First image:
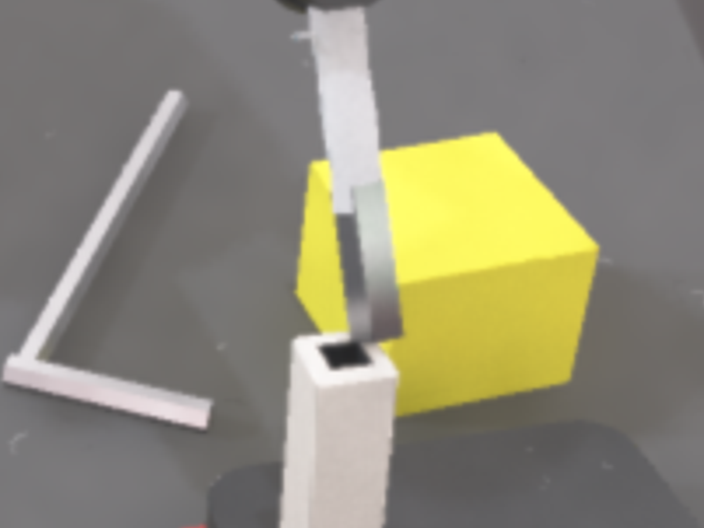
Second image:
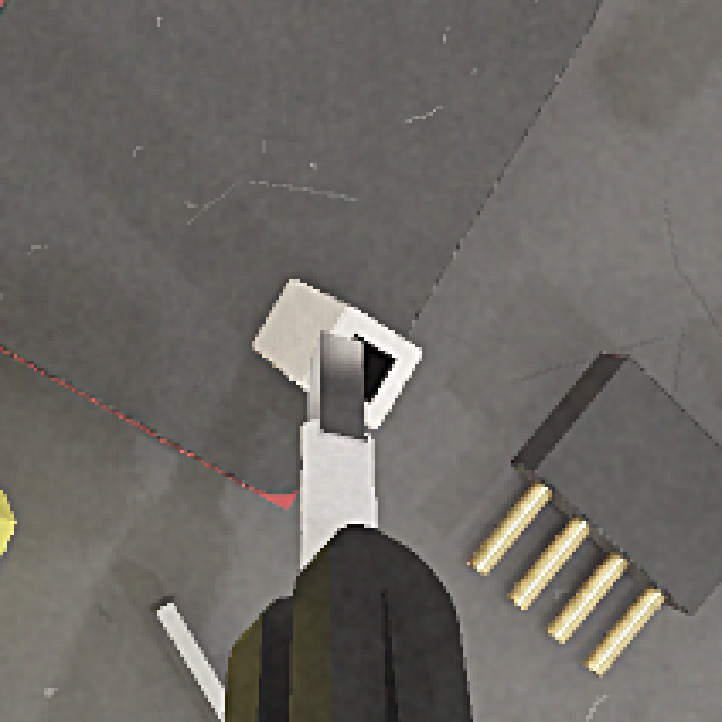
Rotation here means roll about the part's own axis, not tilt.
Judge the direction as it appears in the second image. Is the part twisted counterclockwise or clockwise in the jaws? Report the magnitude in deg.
19.6 degrees counterclockwise
